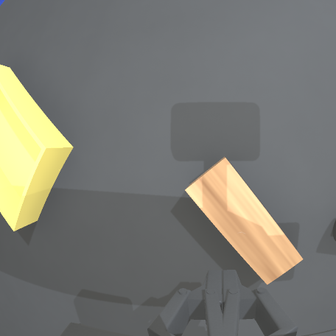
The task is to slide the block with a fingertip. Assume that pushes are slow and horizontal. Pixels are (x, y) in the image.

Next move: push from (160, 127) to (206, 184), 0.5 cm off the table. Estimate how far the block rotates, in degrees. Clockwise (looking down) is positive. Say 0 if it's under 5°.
0
